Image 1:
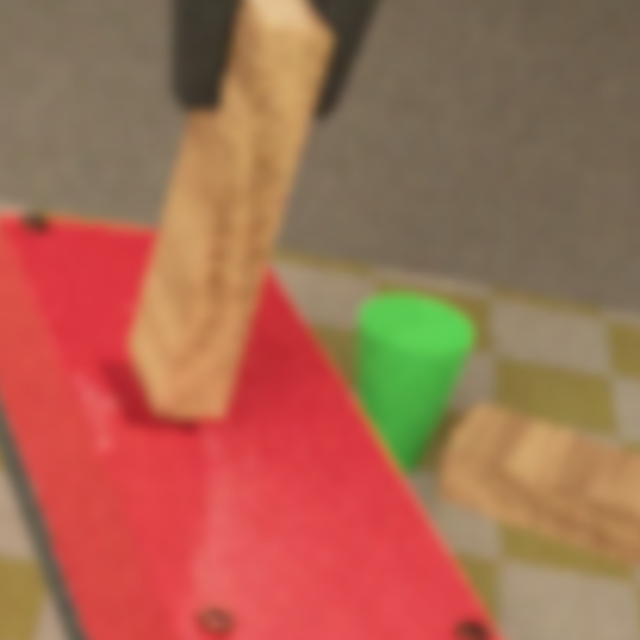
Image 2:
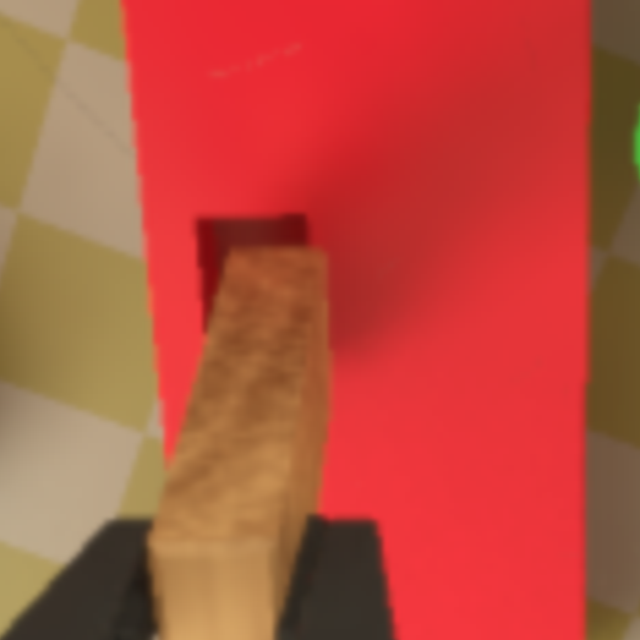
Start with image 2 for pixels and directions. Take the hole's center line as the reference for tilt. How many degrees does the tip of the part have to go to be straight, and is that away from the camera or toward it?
2°, away from the camera
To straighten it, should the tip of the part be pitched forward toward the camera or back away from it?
The tip should be pitched back away from the camera.
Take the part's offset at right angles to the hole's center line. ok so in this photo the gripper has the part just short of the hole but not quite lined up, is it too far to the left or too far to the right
too far to the right
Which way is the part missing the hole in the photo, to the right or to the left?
It's missing it to the right.
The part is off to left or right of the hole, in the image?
Right
